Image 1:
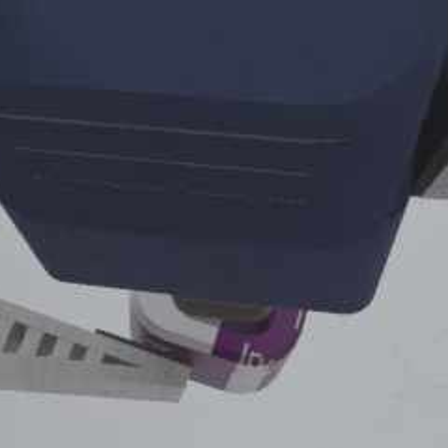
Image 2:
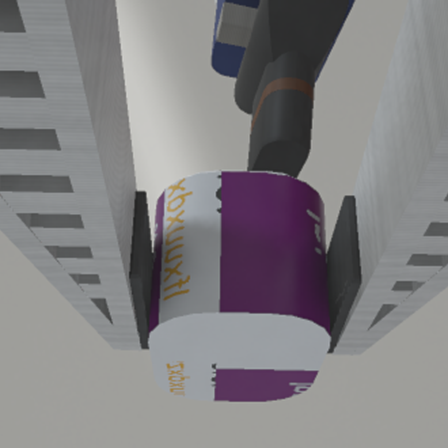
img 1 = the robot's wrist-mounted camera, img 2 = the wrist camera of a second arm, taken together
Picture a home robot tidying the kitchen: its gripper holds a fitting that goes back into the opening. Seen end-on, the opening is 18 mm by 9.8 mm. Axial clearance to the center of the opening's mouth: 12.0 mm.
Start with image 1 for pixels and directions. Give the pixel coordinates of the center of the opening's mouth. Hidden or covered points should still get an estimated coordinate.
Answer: [224, 300]

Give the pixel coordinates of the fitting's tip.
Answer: [222, 296]

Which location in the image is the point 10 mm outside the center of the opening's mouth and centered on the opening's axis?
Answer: [230, 279]

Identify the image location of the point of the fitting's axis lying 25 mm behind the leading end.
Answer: [214, 236]

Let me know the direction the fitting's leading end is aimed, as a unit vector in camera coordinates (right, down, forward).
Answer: [0.12, 0.34, 0.93]

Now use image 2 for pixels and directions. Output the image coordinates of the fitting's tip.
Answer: [276, 169]

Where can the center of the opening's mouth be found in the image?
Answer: [250, 237]

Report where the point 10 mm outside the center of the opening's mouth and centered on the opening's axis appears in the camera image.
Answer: [250, 181]

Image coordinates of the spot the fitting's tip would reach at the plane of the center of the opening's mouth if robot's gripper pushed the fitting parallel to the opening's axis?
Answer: [277, 236]

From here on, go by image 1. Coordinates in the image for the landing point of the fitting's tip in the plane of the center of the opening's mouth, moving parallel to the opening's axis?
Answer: [215, 321]

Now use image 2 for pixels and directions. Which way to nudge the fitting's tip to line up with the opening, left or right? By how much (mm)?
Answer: 4 mm left

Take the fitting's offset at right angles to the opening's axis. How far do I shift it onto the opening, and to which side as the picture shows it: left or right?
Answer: 4 mm to the left

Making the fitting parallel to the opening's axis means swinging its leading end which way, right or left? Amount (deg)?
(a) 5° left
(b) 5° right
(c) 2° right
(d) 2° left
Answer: b

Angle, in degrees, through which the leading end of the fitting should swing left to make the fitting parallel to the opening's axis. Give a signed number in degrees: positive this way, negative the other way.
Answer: -5

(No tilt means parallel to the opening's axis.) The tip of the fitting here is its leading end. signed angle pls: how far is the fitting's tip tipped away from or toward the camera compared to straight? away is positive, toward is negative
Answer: +7°

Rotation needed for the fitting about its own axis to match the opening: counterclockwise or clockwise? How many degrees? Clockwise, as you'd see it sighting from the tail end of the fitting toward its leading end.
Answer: 9° clockwise

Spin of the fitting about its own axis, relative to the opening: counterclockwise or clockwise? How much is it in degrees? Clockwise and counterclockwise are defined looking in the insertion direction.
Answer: 9° counterclockwise

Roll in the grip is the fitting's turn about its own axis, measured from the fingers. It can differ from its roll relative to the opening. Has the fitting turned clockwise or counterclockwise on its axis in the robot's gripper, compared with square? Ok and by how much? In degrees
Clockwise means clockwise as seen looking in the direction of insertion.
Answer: 6° clockwise
